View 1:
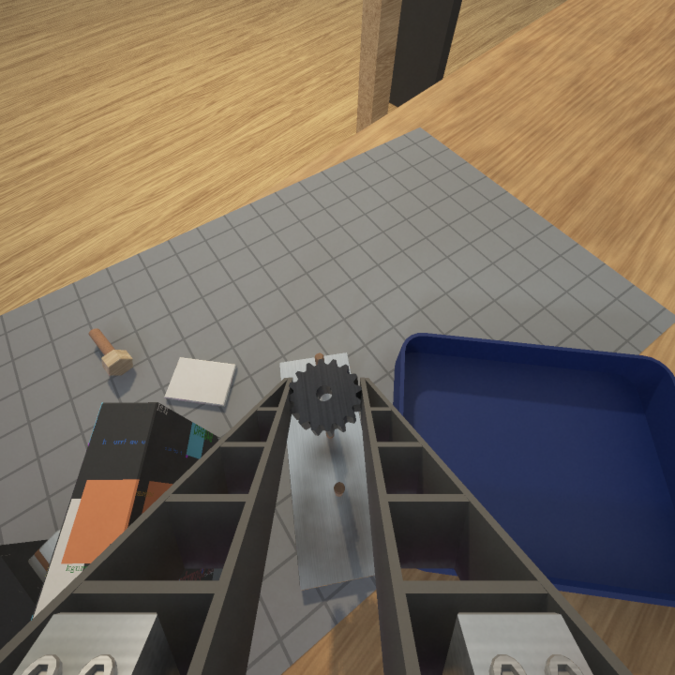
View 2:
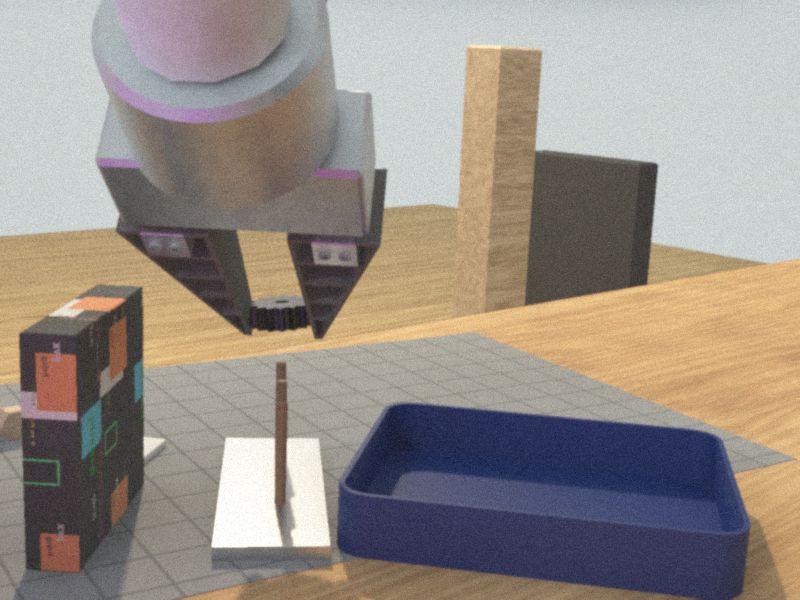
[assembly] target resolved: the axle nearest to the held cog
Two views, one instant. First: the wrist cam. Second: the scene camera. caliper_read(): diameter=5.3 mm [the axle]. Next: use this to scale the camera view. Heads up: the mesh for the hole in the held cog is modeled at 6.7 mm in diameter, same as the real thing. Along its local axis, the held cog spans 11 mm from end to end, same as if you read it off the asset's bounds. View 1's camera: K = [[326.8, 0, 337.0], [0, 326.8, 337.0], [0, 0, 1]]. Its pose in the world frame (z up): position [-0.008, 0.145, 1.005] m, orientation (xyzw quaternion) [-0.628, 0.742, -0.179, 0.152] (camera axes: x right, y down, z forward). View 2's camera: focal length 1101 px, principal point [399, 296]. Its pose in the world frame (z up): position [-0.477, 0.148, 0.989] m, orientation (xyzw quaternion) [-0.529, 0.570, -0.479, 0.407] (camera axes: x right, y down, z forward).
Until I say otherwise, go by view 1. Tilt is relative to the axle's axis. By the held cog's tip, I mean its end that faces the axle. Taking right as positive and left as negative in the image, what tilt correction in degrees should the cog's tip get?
-5°
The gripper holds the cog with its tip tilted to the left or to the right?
The tip is tilted to the right.
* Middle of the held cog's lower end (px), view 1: [327, 400]
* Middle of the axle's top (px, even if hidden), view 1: [328, 416]
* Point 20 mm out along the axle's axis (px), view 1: [327, 406]
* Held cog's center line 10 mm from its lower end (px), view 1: [324, 393]
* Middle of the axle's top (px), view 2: [281, 380]
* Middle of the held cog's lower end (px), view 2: [283, 324]
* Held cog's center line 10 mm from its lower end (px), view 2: [282, 303]
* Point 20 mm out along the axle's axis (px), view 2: [282, 340]
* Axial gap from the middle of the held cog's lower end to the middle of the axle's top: 27.7 mm
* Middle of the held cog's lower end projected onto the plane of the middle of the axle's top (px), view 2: [282, 380]
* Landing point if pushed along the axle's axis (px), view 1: [328, 416]
